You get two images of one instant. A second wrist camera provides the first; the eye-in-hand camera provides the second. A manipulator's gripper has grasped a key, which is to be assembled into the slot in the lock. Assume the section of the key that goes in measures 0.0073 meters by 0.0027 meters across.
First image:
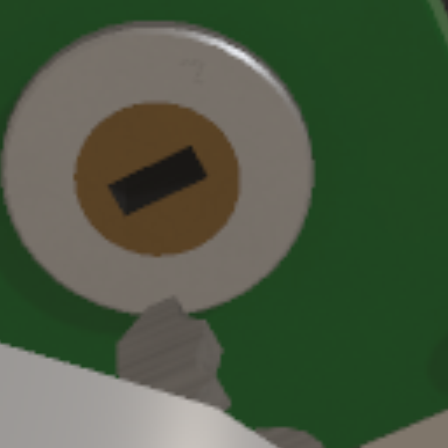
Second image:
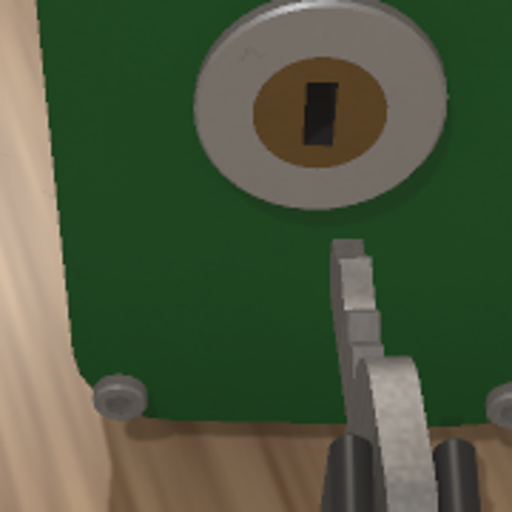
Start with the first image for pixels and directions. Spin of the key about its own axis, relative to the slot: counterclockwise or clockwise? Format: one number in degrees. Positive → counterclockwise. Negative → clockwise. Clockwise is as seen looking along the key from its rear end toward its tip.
-1

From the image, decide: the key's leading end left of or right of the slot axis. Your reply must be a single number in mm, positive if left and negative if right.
-1

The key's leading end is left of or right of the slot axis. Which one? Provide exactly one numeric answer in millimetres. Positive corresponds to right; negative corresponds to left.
1

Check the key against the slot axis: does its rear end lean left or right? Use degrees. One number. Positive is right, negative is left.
2

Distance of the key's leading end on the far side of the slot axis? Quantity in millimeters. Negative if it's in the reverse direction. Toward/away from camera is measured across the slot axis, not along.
2

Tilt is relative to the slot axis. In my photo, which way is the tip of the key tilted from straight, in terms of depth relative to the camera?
Toward the camera
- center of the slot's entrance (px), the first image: [157, 181]
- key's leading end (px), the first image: [169, 315]
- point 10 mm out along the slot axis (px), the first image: [156, 237]
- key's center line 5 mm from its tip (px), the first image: [172, 354]
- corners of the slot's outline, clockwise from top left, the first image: [106, 185], [191, 145], [208, 177], [124, 216]
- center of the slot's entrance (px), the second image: [319, 114]
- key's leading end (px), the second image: [346, 248]
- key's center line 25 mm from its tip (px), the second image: [377, 460]
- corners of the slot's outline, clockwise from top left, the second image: [306, 82], [338, 82], [332, 145], [302, 145]
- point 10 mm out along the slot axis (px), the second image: [321, 184]
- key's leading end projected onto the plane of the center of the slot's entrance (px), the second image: [342, 114]
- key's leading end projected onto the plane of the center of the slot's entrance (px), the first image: [170, 203]
